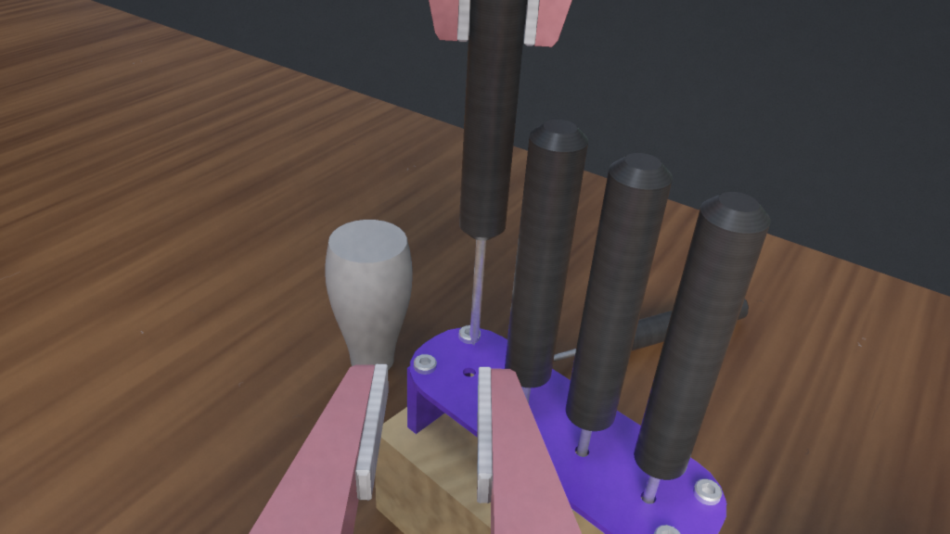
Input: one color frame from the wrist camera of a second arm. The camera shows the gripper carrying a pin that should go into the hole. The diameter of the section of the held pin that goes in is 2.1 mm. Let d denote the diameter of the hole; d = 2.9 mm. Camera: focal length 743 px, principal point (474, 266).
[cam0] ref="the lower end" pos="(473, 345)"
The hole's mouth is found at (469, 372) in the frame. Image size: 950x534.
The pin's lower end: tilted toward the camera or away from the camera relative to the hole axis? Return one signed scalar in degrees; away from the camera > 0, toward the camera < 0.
-1
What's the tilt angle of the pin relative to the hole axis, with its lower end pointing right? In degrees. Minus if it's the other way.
0
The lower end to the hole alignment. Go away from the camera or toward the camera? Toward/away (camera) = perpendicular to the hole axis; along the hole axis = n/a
toward
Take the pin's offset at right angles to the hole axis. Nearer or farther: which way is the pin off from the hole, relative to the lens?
Farther
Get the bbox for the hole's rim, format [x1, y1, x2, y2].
[462, 367, 475, 376]
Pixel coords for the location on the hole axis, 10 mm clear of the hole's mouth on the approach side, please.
(471, 337)
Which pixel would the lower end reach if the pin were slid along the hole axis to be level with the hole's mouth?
(473, 350)
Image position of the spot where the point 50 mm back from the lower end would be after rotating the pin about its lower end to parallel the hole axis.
(488, 142)
